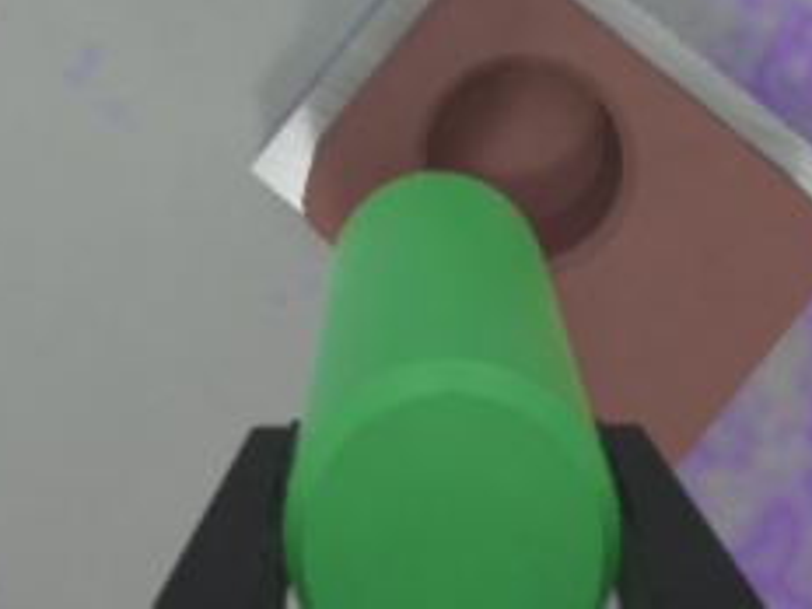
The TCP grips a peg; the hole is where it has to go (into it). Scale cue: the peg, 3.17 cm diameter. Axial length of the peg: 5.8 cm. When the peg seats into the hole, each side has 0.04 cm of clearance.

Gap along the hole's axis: 12.6 mm
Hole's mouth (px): [524, 166]
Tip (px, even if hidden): [436, 276]
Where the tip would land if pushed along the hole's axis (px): [434, 238]
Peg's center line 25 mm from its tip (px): [441, 363]

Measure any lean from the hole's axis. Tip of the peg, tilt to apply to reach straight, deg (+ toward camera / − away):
3°

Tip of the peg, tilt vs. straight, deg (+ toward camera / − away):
-3°
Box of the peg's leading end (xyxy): [344, 181, 529, 372]
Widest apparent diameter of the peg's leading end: 191 px
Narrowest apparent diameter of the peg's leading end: 184 px

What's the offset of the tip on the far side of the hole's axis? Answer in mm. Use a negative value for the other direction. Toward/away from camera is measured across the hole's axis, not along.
9.2

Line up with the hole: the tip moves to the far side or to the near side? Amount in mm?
9.2 mm to the near side
